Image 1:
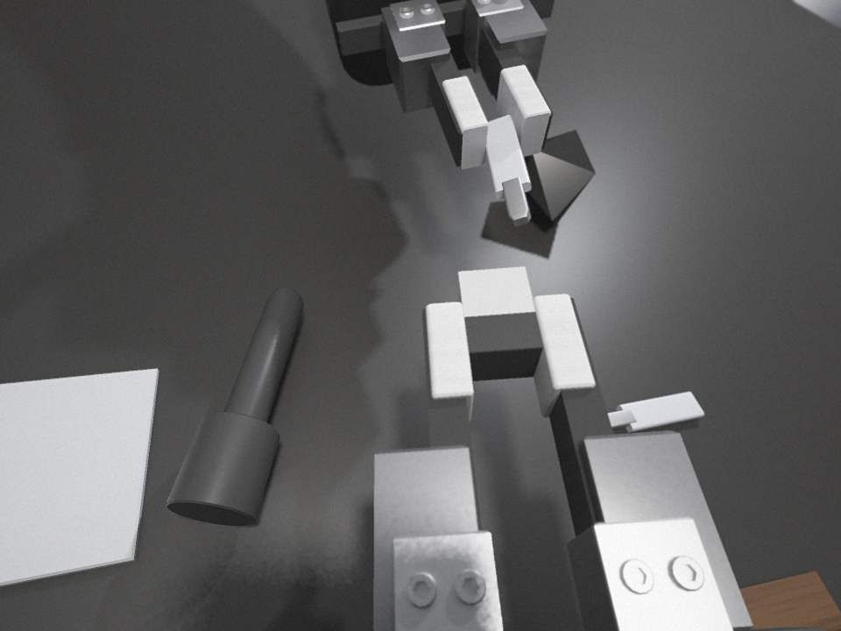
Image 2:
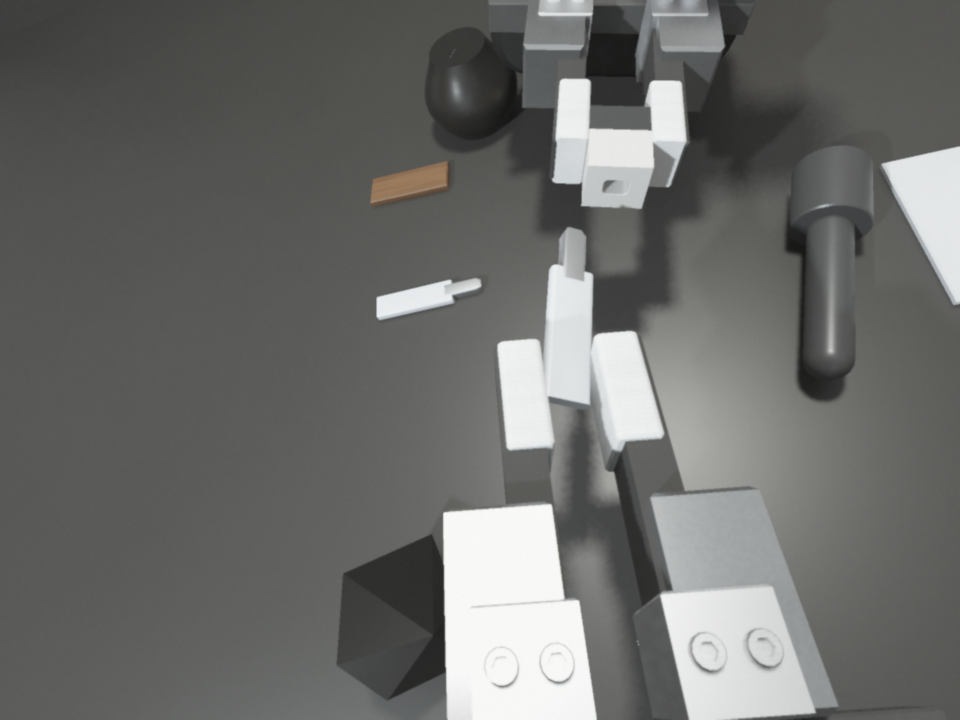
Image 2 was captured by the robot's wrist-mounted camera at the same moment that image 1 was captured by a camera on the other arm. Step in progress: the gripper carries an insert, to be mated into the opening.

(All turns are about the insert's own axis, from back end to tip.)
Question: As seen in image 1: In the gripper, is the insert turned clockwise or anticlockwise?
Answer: Anticlockwise
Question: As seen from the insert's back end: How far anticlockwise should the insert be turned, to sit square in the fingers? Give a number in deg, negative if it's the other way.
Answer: 17
